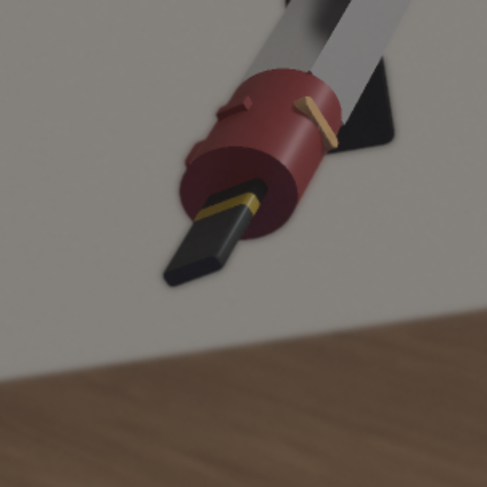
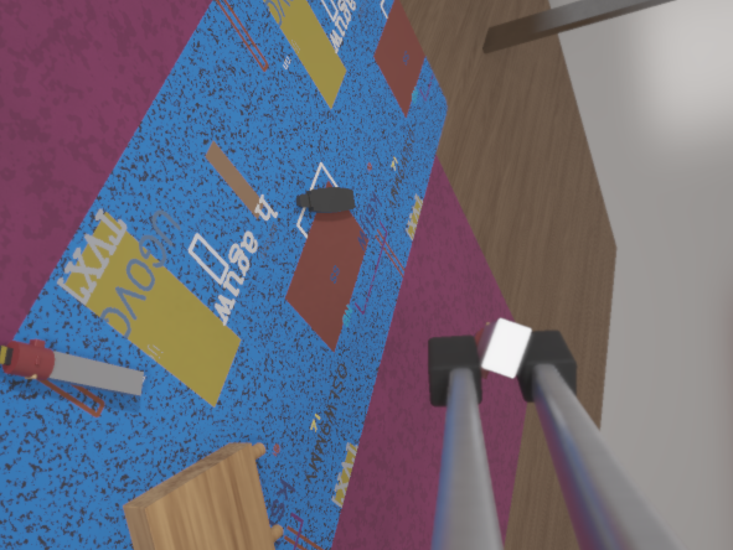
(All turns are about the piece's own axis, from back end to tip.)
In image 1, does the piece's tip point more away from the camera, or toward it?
toward

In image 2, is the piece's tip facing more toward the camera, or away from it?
away

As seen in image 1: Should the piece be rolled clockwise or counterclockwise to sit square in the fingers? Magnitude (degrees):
clockwise, 23 degrees

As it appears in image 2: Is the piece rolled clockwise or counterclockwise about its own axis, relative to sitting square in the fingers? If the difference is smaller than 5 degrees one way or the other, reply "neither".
clockwise

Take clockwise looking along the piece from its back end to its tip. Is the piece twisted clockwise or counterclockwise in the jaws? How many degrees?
clockwise, 23 degrees
